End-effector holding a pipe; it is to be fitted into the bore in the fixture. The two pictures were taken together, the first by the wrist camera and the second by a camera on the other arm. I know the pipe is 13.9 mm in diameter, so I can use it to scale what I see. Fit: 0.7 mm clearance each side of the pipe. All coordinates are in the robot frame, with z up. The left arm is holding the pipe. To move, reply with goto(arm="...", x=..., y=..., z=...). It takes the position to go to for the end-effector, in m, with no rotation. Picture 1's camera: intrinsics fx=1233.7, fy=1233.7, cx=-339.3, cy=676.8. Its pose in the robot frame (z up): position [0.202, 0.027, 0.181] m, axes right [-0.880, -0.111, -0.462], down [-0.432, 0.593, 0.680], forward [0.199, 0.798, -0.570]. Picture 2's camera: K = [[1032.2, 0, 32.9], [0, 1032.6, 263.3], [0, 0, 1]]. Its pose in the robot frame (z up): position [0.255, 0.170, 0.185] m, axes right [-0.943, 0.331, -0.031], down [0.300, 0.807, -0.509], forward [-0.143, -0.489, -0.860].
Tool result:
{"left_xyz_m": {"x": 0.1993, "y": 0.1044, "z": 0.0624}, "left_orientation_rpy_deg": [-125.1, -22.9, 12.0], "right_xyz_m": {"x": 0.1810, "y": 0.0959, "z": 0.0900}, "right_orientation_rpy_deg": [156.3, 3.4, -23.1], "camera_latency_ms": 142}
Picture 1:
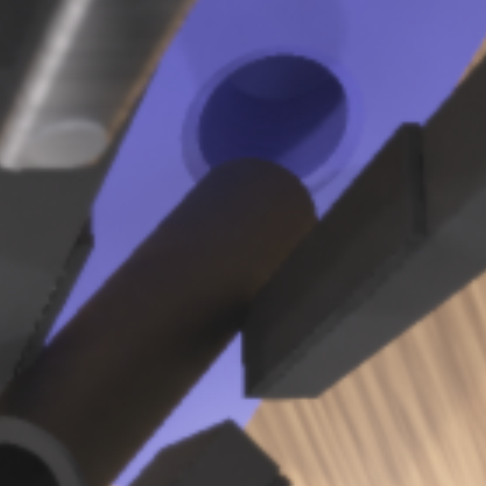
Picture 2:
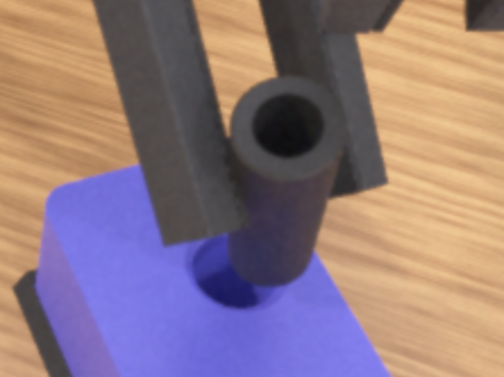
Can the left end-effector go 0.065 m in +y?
goto(arm="left", x=0.1993, y=0.1694, z=0.0624)
